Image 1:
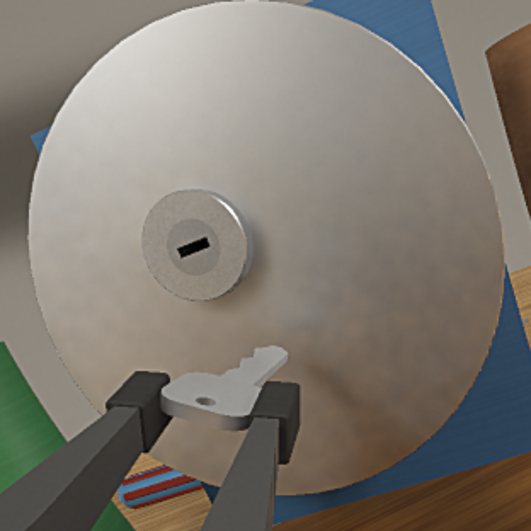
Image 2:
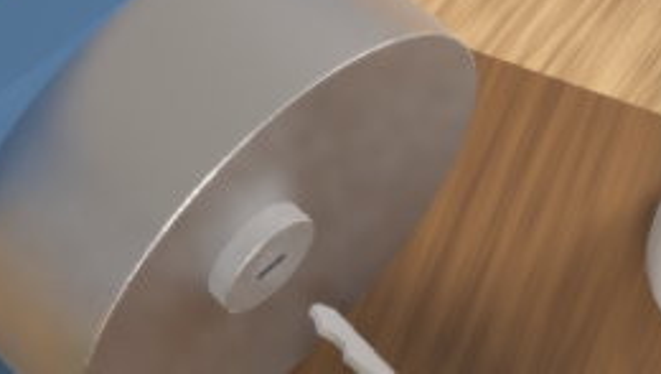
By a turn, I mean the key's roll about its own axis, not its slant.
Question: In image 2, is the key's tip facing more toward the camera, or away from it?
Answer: Away
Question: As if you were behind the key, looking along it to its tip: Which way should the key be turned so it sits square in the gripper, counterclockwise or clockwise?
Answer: Counterclockwise
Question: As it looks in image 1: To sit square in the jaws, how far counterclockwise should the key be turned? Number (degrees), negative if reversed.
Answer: 9
